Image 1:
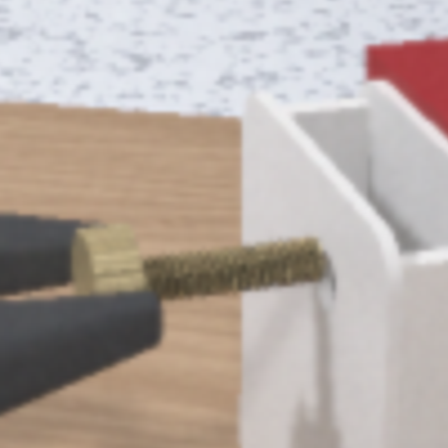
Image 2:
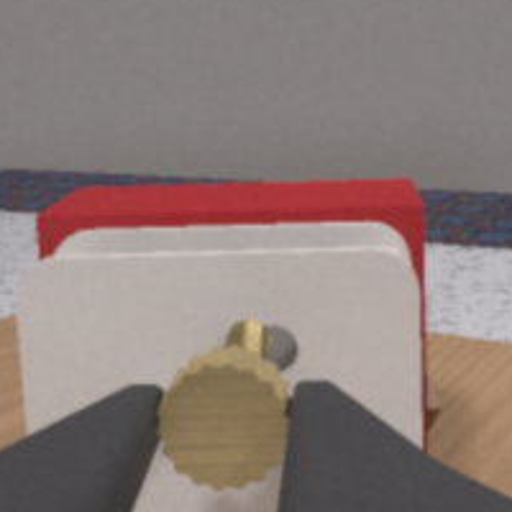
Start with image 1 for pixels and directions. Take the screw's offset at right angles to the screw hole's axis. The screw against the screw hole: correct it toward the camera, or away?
toward the camera

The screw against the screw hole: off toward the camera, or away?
away

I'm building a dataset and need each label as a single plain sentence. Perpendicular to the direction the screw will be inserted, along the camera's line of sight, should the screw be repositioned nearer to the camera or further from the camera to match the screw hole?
It should be repositioned nearer to the camera.

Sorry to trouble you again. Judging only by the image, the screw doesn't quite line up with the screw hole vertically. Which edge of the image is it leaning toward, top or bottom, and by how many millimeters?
Top, 3 mm
